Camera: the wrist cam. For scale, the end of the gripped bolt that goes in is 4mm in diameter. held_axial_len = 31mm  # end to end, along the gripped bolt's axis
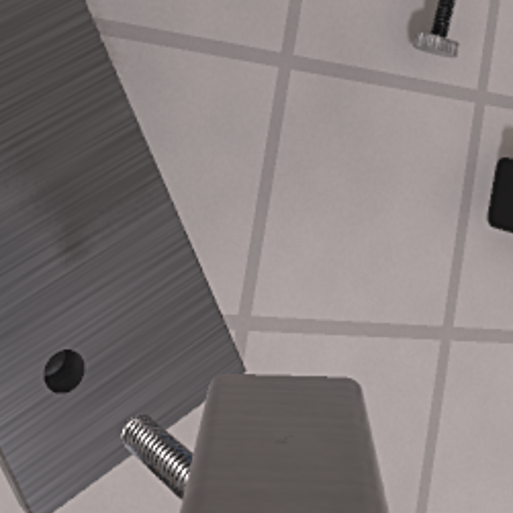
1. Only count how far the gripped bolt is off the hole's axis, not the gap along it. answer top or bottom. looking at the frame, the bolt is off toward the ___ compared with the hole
top
